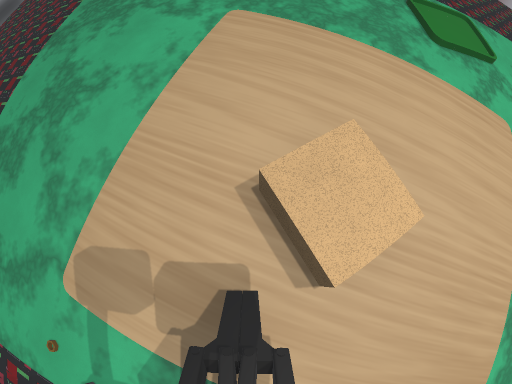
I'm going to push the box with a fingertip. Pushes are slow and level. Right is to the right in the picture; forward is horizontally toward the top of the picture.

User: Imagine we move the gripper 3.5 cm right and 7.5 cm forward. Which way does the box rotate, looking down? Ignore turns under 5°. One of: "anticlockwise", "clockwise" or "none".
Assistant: clockwise
